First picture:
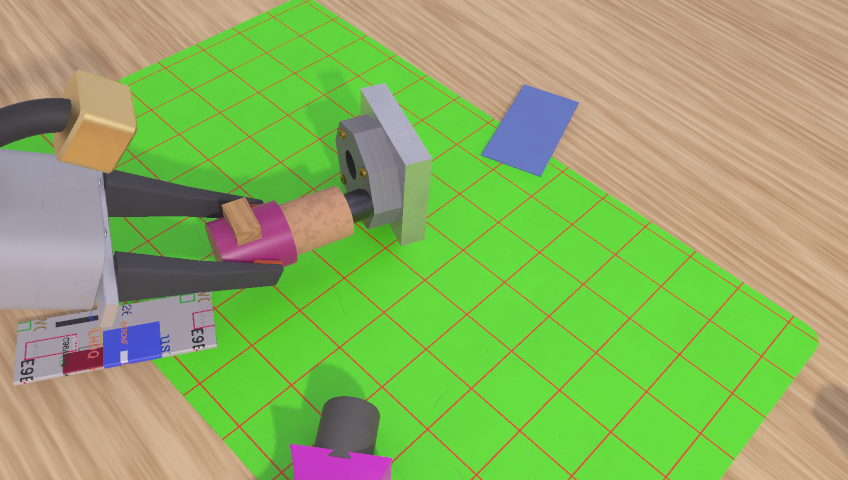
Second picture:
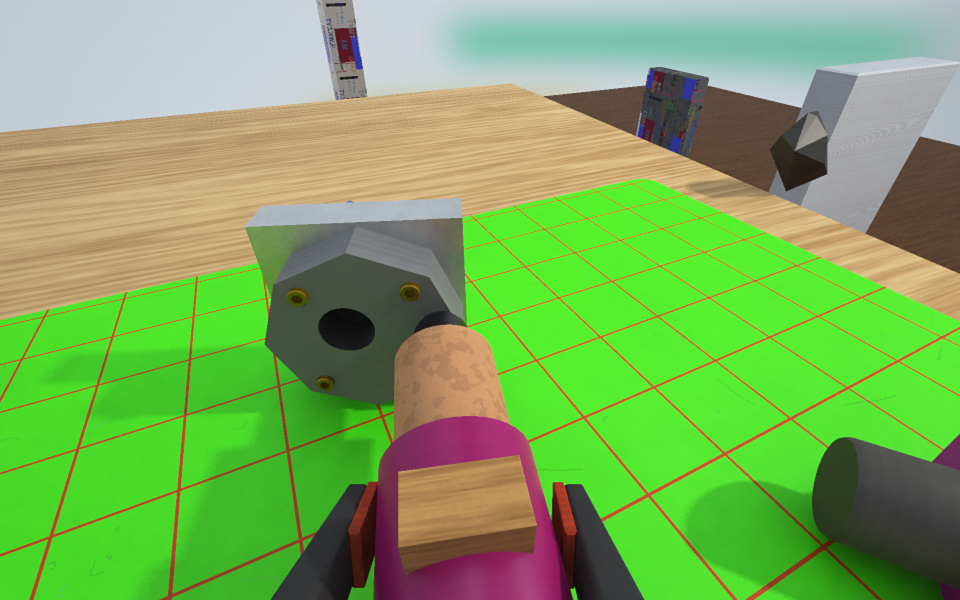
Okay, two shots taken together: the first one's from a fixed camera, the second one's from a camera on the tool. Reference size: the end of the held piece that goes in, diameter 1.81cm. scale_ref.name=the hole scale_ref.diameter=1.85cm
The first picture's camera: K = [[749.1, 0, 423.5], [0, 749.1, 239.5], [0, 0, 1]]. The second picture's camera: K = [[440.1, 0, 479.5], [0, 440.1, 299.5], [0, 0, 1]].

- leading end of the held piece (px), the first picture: x=368, y=201
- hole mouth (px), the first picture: x=350, y=164
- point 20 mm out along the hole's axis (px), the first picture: x=319, y=173
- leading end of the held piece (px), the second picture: x=440, y=328
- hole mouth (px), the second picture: x=346, y=330
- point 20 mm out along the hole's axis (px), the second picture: x=334, y=373
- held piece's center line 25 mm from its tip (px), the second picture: x=447, y=384
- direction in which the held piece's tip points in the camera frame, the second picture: [-0.15, -0.59, 0.79]
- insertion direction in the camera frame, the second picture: [-0.06, -0.59, 0.80]
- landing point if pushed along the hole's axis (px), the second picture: x=440, y=327
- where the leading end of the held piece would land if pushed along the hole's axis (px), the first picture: x=369, y=201
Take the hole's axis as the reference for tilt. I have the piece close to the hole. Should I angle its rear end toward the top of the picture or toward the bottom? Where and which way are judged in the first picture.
Top
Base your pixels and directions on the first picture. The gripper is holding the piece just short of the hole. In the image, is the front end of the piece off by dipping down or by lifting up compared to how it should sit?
up
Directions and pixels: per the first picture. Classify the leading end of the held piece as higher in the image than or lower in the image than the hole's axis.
lower
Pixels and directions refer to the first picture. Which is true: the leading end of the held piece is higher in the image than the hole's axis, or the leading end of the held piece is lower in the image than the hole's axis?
lower
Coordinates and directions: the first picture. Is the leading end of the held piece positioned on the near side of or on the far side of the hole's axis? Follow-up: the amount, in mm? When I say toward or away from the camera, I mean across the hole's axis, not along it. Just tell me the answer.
20 mm to the near side
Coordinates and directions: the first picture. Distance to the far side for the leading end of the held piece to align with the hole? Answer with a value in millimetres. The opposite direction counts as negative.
20
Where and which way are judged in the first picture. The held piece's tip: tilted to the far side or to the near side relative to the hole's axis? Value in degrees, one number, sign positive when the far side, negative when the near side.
3
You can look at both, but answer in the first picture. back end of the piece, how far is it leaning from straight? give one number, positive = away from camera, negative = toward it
-3°
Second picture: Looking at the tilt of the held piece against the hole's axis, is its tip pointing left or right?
left
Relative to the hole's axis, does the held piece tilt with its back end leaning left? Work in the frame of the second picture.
no
